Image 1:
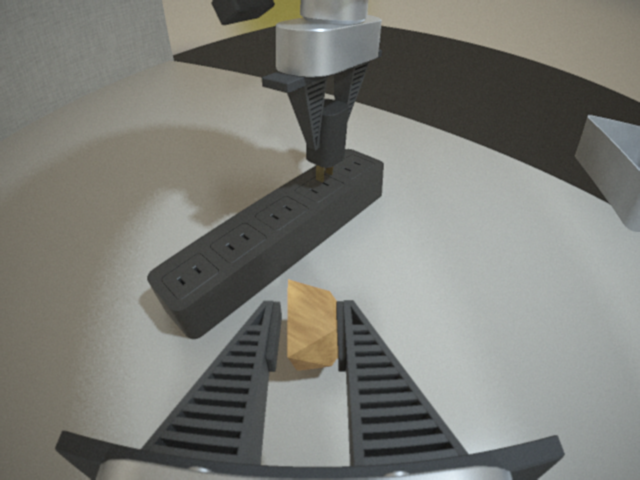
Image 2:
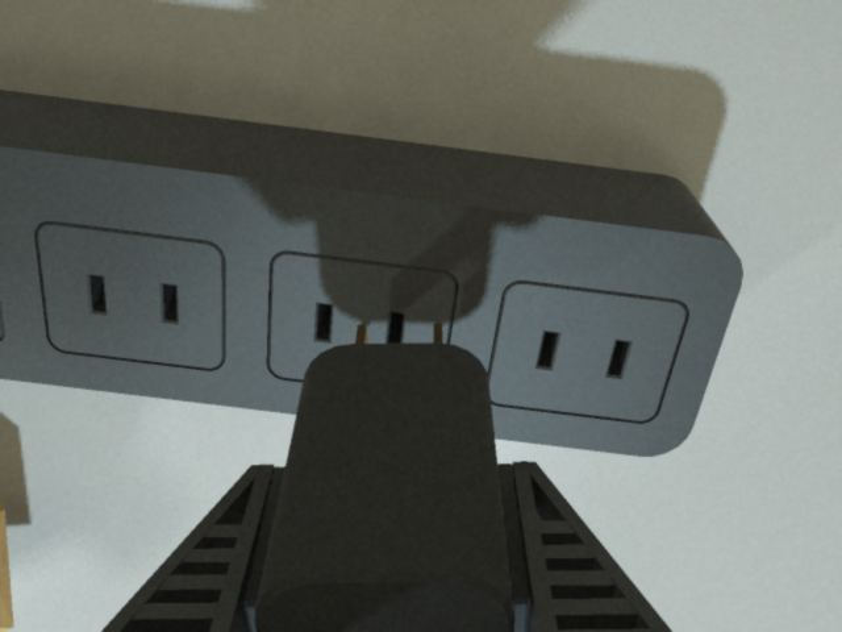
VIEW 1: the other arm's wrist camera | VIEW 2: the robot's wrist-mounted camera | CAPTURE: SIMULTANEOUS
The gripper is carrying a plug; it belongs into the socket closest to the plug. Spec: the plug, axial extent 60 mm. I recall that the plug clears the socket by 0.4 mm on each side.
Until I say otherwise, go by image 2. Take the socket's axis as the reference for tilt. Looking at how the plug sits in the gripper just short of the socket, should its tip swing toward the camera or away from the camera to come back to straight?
Its tip should swing 4° away from the camera.

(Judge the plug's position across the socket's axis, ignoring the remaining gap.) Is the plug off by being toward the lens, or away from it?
Toward the lens, 2.0 mm.

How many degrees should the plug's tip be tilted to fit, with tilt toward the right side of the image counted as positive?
3°

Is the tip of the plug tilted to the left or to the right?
The tip is tilted to the left.

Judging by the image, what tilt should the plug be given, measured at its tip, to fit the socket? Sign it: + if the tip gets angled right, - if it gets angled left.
3°

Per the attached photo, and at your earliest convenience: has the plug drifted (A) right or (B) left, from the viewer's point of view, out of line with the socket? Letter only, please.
A

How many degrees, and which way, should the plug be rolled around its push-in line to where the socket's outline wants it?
8° clockwise.

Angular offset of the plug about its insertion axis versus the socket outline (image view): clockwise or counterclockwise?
counterclockwise
